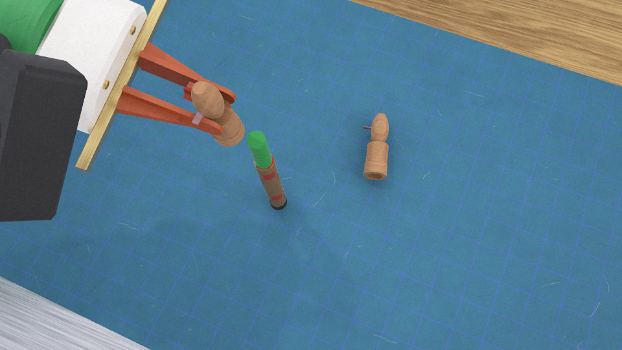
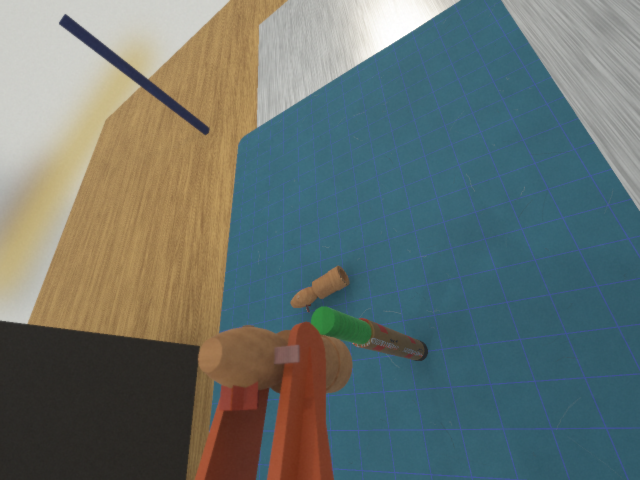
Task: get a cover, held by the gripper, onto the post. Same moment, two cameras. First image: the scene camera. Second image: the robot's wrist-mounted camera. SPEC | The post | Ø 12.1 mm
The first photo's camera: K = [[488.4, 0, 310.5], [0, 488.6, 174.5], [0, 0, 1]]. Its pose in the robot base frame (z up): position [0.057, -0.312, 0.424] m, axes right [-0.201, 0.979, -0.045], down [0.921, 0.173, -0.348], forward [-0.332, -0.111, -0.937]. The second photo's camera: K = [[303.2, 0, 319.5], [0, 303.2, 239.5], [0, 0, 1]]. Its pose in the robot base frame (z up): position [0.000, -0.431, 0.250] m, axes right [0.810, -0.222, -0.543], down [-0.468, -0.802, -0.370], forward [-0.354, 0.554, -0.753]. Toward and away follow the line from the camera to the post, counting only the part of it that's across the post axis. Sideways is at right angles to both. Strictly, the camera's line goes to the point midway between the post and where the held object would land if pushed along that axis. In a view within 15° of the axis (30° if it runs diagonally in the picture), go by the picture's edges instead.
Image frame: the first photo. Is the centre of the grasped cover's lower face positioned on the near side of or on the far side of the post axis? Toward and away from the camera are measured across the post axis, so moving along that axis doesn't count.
far side

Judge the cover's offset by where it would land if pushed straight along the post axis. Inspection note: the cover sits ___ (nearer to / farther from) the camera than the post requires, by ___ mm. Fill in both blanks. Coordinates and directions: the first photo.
Farther from, 11.4 mm

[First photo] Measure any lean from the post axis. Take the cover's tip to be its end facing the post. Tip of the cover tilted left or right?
Right

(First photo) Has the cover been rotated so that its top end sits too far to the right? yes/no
no

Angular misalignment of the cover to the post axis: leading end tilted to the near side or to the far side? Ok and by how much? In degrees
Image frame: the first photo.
1° to the far side

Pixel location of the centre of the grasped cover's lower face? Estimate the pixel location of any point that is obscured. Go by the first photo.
(229, 132)

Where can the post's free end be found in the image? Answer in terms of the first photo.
(255, 139)

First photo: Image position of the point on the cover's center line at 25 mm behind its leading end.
(218, 116)

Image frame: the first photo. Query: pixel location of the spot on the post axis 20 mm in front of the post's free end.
(251, 125)

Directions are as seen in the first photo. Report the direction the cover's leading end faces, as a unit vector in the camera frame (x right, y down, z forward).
[0.10, 0.30, 0.95]

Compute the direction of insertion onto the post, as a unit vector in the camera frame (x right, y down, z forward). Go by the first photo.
[0.04, 0.35, 0.94]

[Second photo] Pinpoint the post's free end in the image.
(322, 320)

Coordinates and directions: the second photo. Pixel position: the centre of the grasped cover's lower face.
(328, 364)

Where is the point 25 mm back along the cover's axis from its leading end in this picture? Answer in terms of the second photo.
(294, 361)

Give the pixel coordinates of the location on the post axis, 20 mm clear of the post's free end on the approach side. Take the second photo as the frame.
(294, 311)

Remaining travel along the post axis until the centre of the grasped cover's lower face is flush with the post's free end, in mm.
0.8 mm

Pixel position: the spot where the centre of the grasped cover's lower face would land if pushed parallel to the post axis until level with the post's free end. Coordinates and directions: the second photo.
(330, 364)

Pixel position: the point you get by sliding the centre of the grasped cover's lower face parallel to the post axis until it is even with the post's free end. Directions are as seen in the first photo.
(229, 132)
